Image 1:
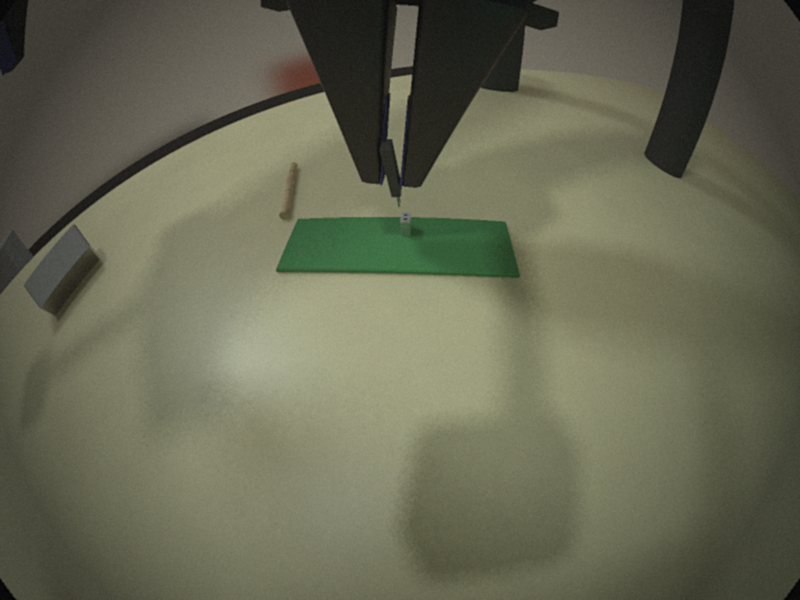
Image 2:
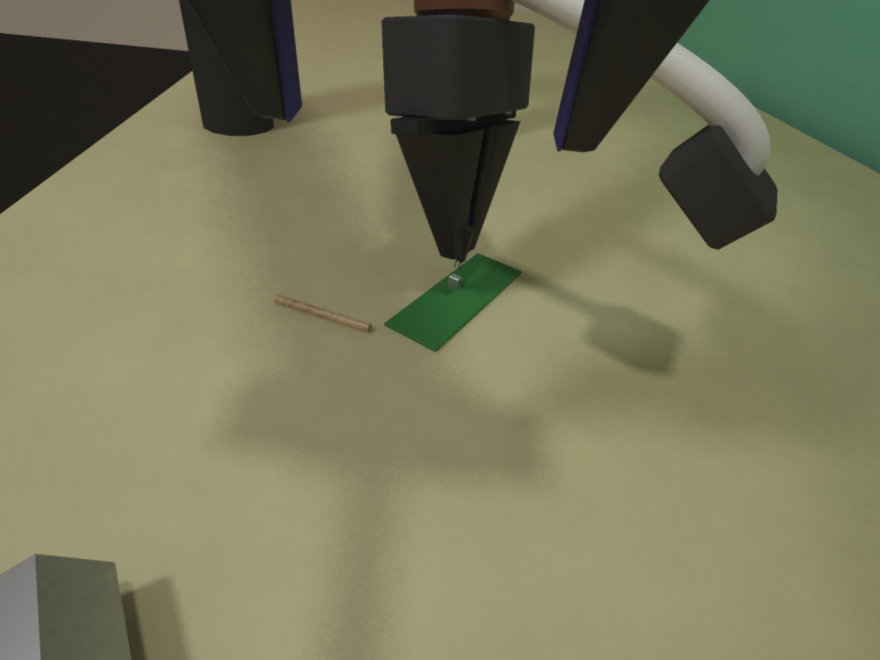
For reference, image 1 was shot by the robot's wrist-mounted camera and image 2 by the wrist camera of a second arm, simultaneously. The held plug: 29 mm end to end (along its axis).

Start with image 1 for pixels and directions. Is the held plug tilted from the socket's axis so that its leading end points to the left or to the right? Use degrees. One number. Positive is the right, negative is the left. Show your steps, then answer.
Leading end at (399, 204)
20 mm back along its center line: (390, 164)
If it were straight, that would be at (397, 158)
The difference has a component of 7.2 px to the left
At about 2.94 px/mm, that's 7.2 / 2.94 = 2.4 mm
Its top leans asin(2.4 / 20) = 7° that way, so its leading end points to the right
Answer: 7
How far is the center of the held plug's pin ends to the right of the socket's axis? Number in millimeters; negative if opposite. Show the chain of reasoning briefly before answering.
Leading end at (399, 204), socket at (405, 216)
Gap along the axis ≈ 6.9 mm
Pushed straight in, it lands at (400, 218)
Its miss has a component of 5.5 px to the left
Scale that way ≈ 2.49 px/mm
Offset = 5.5 / 2.49 = 2.2 mm
Answer: -2.2
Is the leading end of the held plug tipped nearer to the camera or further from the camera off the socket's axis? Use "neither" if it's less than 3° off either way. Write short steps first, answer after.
If it were straight, the held plug would be seen about 54° from end-on
It's seen about 44° from end-on
Its top leans 54 - 44 = 10° nearer to the camera, so its leading end points further from the camera
Answer: Further
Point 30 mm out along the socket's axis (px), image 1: (404, 149)
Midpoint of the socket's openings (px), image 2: (455, 276)
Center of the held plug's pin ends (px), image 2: (456, 268)
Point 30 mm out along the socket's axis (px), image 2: (462, 229)
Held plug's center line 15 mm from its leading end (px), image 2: (462, 248)
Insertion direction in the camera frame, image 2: [-0.10, 0.77, 0.63]
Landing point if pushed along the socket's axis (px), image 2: (454, 278)
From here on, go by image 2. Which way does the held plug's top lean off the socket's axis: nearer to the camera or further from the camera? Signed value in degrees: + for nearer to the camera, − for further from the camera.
11
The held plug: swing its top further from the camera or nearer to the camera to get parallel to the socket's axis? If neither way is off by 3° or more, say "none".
Further
